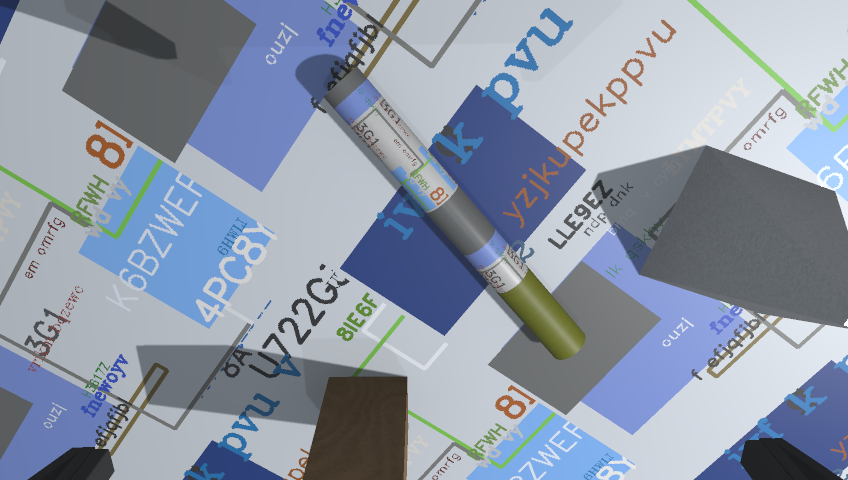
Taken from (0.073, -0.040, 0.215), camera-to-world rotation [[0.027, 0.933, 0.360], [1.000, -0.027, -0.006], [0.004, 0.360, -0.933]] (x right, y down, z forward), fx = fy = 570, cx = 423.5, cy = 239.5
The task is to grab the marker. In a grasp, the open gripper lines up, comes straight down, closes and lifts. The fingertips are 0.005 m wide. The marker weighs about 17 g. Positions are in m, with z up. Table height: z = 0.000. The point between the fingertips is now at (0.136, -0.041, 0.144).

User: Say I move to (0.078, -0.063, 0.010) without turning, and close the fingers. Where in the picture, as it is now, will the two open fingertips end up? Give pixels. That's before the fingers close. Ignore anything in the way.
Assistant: (210, 41) and (497, 37)

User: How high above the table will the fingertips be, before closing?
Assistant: 0.010 m

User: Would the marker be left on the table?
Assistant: Yes

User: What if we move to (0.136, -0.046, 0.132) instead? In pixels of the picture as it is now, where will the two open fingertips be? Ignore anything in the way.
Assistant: (117, 409) and (673, 402)

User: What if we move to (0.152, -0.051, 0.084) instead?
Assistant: (202, 344) and (571, 339)

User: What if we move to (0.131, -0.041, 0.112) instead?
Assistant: (186, 326) and (663, 320)
